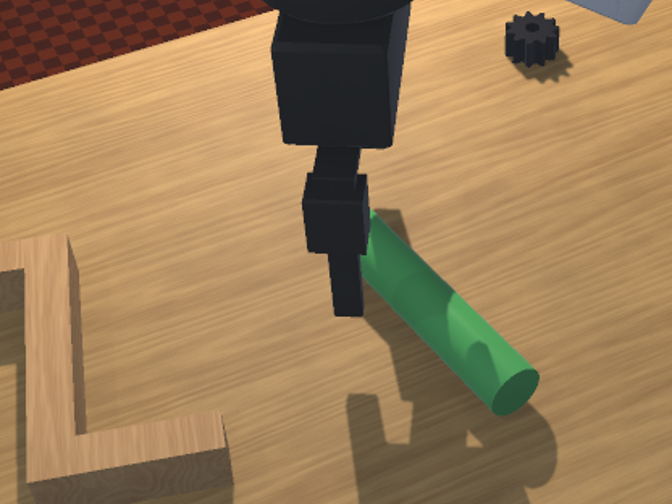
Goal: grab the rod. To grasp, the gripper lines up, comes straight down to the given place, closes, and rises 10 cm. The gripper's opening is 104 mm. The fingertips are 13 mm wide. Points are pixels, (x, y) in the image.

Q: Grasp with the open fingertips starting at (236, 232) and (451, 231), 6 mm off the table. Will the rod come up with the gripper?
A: No
